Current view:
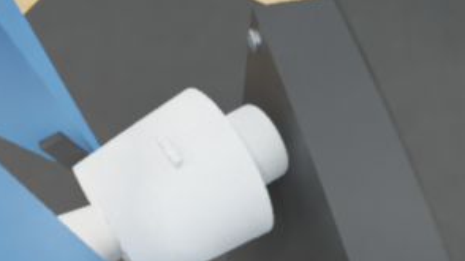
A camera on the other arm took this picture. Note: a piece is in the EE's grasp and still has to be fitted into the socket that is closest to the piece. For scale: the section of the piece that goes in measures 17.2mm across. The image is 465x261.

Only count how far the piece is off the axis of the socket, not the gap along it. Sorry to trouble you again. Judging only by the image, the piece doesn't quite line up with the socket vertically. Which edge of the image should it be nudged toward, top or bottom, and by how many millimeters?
Bottom, 10 mm
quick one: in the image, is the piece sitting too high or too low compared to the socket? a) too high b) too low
a
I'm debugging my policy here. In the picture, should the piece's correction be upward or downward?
Downward
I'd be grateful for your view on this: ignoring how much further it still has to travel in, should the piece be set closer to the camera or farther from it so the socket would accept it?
farther
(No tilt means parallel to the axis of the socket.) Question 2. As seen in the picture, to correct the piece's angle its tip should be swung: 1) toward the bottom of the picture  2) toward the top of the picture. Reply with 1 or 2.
1
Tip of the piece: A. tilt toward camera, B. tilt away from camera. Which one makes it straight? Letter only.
A
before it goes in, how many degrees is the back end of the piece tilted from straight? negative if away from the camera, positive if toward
+6.1°
